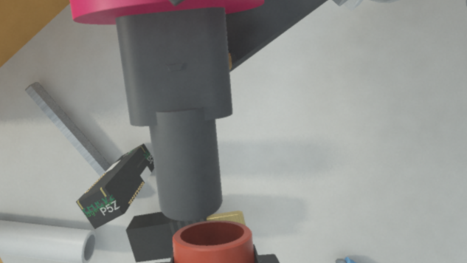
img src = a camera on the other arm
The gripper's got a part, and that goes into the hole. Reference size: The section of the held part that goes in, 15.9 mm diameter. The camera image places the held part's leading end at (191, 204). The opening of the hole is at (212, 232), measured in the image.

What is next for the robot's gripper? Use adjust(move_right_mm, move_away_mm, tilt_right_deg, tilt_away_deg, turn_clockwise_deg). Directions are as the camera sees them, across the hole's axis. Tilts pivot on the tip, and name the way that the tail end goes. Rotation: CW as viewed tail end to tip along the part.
adjust(4.6, 0.4, 1, 14, 0)
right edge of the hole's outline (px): (243, 230)
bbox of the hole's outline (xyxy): [180, 222, 244, 245]
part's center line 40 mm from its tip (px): (173, 43)
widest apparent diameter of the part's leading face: 60 px
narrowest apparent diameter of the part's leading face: 30 px
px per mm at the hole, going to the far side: 1.4
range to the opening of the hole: 8.6 cm
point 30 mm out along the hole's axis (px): (202, 114)
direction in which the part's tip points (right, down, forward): [0.10, 0.98, 0.19]
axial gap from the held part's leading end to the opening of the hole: 7.6 mm
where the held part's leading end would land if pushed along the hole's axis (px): (193, 235)
